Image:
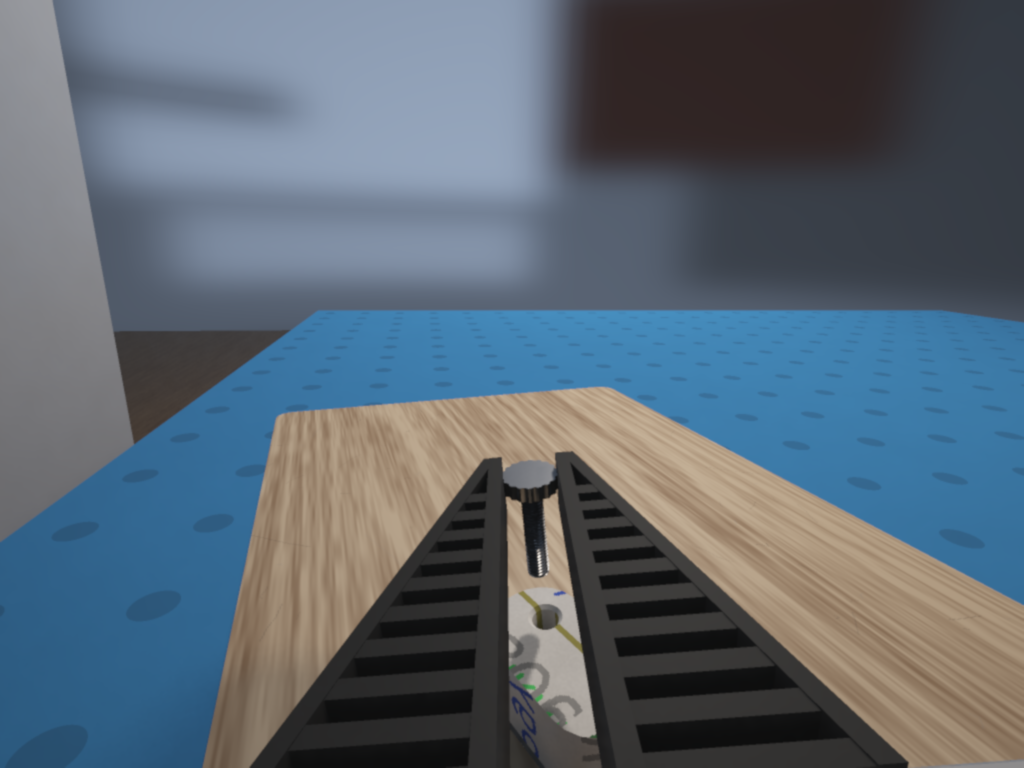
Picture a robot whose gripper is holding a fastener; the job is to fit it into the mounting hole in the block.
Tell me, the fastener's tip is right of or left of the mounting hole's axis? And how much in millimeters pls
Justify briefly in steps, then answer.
Tip at (538, 571), mounting hole at (545, 616)
Gap along the axis ≈ 11.0 mm
Pushed straight in, it lands at (541, 603)
Its miss has a component of 2.8 px left
Scale that way ≈ 3.65 px/mm
Offset = 2.8 / 3.65 = 0.8 mm
=> Left, 0.8 mm
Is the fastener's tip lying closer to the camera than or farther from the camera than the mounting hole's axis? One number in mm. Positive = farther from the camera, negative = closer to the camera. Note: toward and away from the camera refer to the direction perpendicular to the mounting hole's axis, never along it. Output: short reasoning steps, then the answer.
Tip at (538, 571), mounting hole at (545, 616)
Gap along the axis ≈ 11.0 mm
Pushed straight in, it lands at (541, 603)
Its miss has a component of 13.4 px farther from the camera
Scale that way ≈ 2.73 px/mm
Offset = 13.4 / 2.73 = 4.9 mm
=> +4.9
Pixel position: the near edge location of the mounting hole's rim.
(546, 627)
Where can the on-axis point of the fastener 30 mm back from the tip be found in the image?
(529, 474)
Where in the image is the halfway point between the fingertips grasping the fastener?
(530, 481)
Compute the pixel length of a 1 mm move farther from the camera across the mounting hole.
2.8
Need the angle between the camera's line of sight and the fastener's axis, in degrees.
50°
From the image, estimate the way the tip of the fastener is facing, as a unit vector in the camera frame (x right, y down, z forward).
[0.09, 0.94, 0.34]
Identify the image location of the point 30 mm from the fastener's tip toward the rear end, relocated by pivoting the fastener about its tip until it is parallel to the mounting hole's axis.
(529, 474)
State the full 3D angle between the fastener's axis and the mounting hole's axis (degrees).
0°
